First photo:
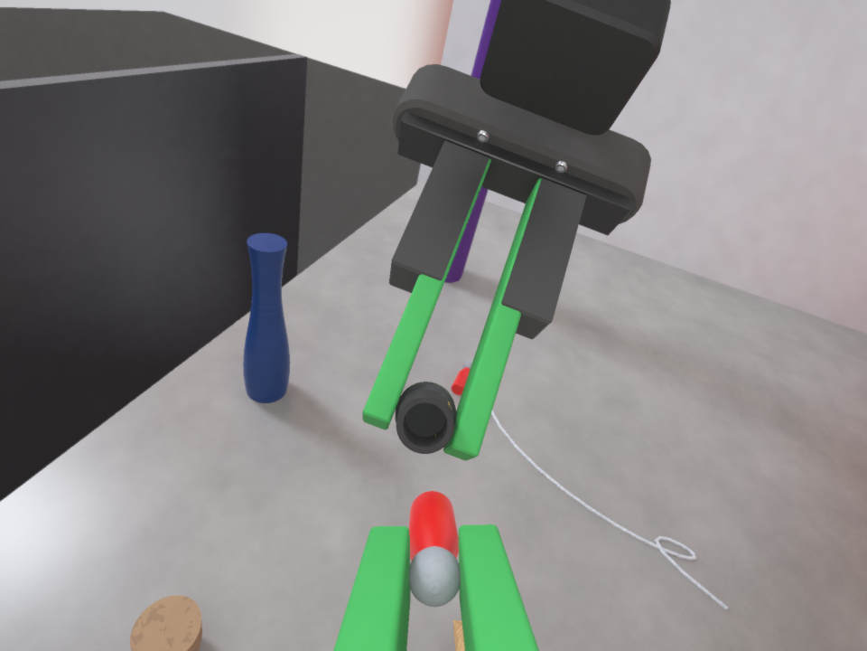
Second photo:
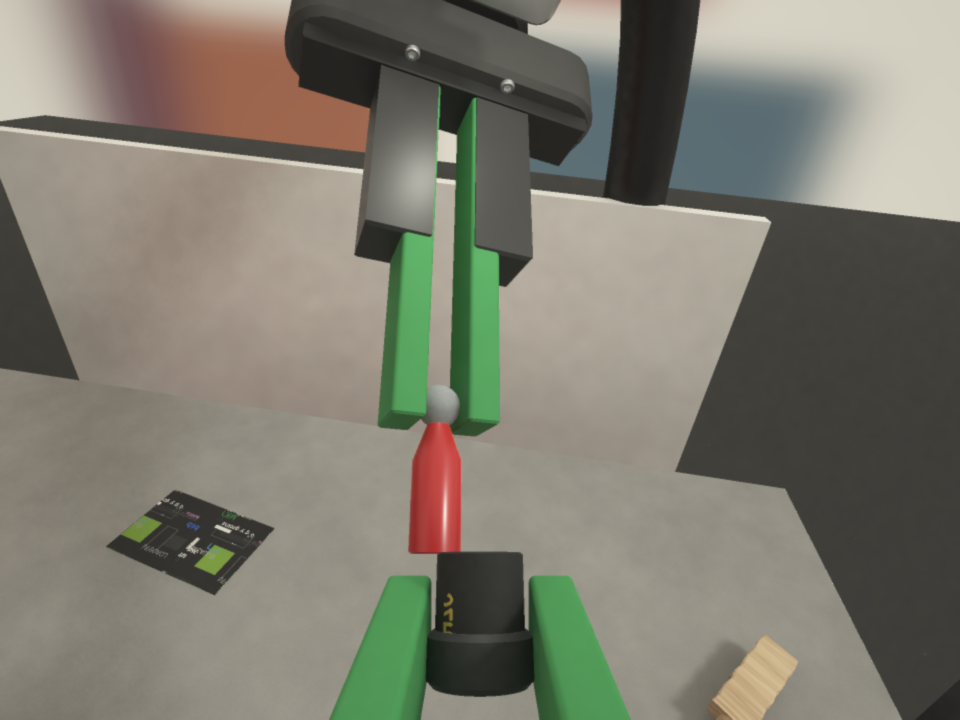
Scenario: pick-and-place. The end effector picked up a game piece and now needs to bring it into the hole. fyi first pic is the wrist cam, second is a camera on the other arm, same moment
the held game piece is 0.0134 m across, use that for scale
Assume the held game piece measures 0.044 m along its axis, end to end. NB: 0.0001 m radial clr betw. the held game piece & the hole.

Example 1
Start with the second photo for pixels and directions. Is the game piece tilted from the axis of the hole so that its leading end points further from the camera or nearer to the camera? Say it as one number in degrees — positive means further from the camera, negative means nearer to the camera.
2
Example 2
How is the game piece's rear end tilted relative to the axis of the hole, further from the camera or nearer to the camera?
nearer
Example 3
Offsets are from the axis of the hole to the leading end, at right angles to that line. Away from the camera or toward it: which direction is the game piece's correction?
Toward the camera.
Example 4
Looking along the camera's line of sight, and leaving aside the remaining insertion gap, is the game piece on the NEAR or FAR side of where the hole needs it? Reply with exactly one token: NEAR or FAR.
FAR
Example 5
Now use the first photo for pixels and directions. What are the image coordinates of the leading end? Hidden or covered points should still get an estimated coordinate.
[431, 512]
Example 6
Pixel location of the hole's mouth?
[425, 425]
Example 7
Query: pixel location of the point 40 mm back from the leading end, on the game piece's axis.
[434, 579]
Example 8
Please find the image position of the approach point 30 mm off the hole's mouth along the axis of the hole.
[423, 452]
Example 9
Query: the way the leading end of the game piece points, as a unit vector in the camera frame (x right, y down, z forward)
[-0.02, 0.03, 1.00]
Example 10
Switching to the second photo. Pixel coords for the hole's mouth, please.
[479, 552]
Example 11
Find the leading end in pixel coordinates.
[434, 553]
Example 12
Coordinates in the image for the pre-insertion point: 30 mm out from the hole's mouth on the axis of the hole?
[479, 414]
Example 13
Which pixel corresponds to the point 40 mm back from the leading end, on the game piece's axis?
[438, 400]
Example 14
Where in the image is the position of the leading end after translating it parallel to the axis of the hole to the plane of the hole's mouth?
[434, 555]
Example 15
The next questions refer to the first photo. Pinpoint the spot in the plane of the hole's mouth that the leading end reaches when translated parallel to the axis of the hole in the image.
[431, 512]
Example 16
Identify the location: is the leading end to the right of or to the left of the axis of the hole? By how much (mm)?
right, 3 mm
